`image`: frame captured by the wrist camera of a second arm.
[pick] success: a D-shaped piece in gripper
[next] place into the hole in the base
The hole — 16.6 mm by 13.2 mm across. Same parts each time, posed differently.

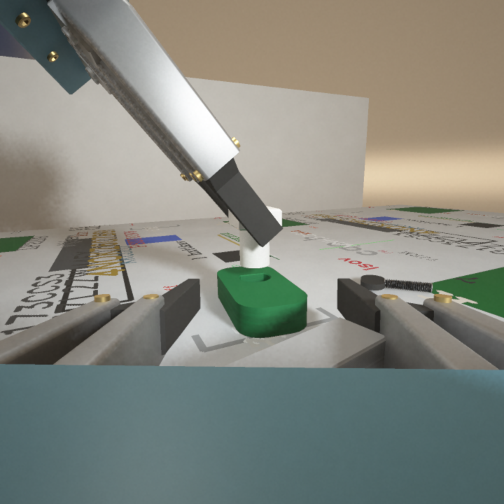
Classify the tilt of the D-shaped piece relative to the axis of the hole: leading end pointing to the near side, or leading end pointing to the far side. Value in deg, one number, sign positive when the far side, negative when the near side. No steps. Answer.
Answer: 0
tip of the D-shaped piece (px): (254, 264)
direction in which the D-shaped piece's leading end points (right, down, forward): [0.02, 0.97, 0.23]

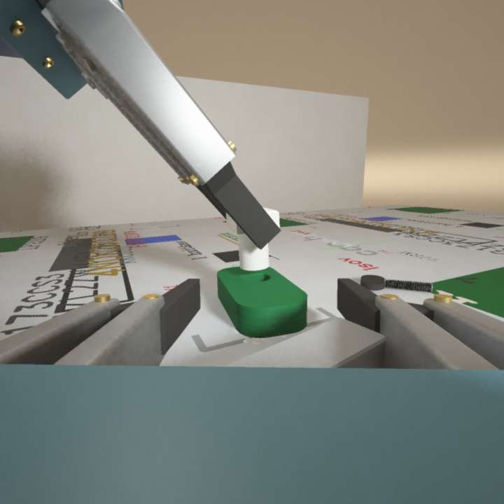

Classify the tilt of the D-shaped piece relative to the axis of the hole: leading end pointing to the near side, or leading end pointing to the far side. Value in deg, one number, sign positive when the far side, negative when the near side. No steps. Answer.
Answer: 1
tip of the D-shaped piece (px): (254, 266)
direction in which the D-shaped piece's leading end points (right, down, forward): [0.06, 0.97, 0.24]

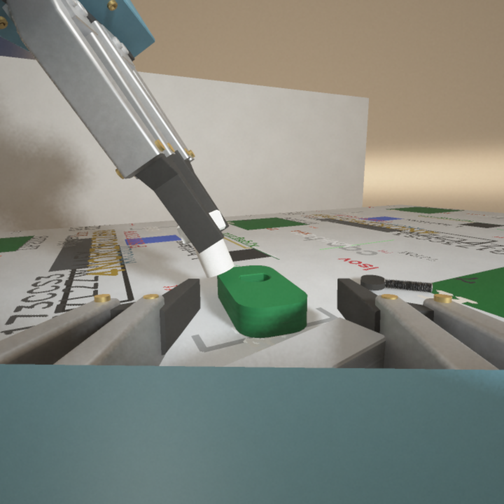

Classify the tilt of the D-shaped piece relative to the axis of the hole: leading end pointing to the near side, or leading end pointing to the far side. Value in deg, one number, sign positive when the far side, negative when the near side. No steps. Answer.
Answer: -5
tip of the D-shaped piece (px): (220, 271)
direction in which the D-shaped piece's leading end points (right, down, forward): [0.38, 0.91, 0.14]

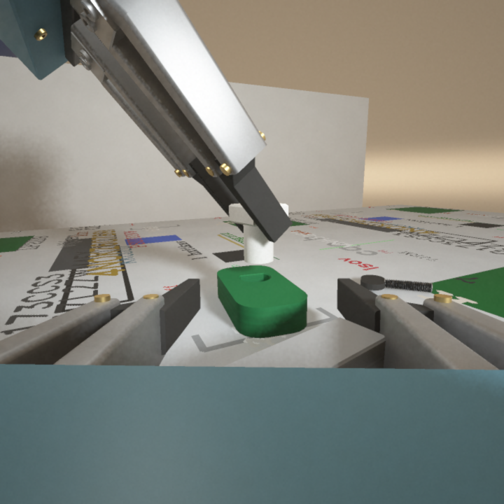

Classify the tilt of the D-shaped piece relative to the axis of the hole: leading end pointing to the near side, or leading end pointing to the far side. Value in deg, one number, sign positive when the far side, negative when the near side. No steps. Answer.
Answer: 0
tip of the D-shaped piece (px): (258, 260)
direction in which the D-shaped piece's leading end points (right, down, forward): [0.02, 0.97, 0.23]
